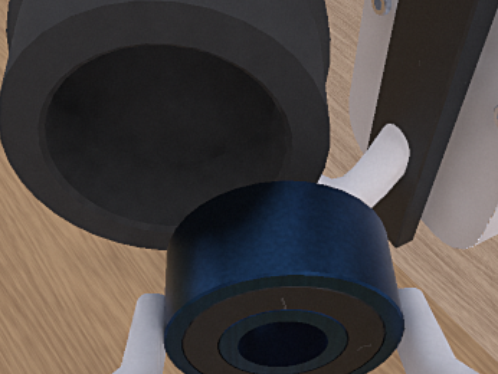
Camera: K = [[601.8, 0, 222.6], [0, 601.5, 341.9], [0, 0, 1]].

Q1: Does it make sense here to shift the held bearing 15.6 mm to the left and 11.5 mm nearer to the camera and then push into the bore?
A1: No. Swing the held bearing's back end 3° further from the camera, pivoting on its leading end. Then make that move, and slide it straight in.
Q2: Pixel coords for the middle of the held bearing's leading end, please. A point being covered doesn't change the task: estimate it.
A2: (275, 261)
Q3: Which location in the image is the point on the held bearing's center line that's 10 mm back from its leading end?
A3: (280, 317)
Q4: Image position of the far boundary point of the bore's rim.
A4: (176, 229)
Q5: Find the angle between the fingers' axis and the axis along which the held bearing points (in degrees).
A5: 24
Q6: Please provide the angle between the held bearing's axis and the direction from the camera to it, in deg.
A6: 52
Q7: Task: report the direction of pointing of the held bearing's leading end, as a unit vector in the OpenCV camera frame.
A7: [-0.02, -0.86, 0.51]
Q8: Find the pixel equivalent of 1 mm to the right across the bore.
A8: 7.1
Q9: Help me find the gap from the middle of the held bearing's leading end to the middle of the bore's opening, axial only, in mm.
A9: 10.1
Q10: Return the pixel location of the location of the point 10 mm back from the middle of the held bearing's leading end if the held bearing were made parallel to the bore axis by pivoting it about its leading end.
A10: (279, 319)
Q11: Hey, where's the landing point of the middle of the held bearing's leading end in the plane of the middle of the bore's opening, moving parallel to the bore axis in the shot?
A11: (273, 208)
